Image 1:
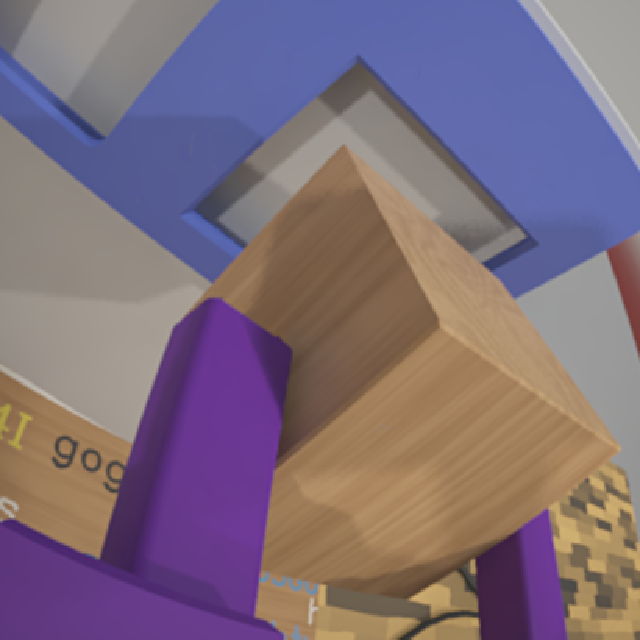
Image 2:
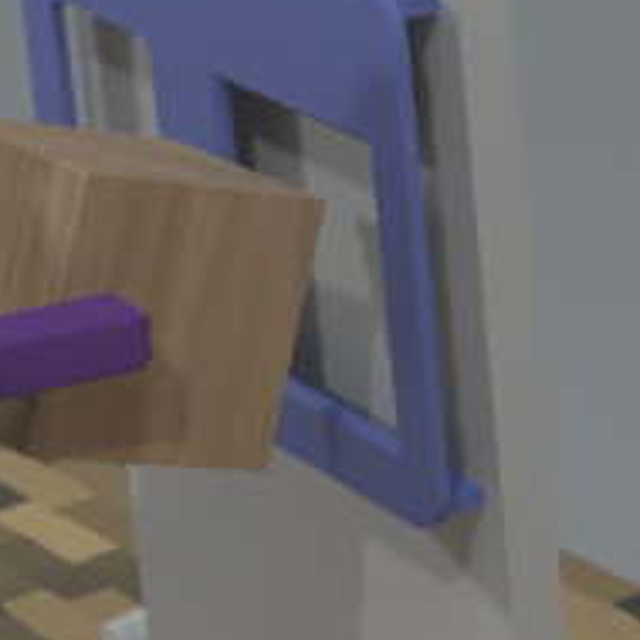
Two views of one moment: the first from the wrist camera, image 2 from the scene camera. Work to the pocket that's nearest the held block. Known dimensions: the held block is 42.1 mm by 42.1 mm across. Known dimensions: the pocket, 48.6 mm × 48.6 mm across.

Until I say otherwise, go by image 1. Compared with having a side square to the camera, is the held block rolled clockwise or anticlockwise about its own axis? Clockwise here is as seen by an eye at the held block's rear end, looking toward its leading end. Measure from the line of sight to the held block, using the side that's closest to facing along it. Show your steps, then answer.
Across its leading end, its midline runs from (270, 374) to (431, 219)
Square to the camera, that would run from (233, 338) to (456, 264)
So it's rolled about 31° anticlockwise
Final answer: Anticlockwise

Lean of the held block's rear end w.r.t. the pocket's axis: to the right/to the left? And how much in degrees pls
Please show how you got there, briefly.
Leading end at (345, 302)
30 mm back along its center line: (390, 430)
If it were straight, that would be at (321, 455)
The difference has a component of 62.6 px to the right
At about 7.17 px/mm, that's 62.6 / 7.17 = 8.7 mm
Its rear end leans asin(8.7 / 30) = 17° that way, so its leading end points to the left
Final answer: 17° right

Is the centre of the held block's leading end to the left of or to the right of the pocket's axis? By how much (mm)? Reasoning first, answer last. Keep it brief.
Leading end at (345, 302), pocket at (354, 230)
Gap along the axis ≈ 16.0 mm
Pushed straight in, it lands at (355, 242)
Its miss has a component of 2.8 px to the right
Scale that way ≈ 5.14 px/mm
Offset = 2.8 / 5.14 = 0.5 mm
Final answer: 0.5 mm right

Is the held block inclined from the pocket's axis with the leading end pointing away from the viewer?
Yes

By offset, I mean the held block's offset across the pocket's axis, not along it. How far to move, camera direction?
3.1 mm toward the camera.

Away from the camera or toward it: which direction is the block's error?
Away from the camera.
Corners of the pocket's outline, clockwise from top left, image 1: (187, 216), (357, 64), (530, 244), (354, 340)
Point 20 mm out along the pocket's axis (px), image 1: (341, 307)
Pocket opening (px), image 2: (302, 260)
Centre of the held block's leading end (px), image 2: (220, 301)
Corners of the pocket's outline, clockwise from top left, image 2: (214, 80), (365, 147), (395, 447), (244, 362)
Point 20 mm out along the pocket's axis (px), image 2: (189, 292)
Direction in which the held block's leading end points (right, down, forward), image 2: [0.76, 0.14, 0.63]
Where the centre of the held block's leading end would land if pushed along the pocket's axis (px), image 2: (311, 276)
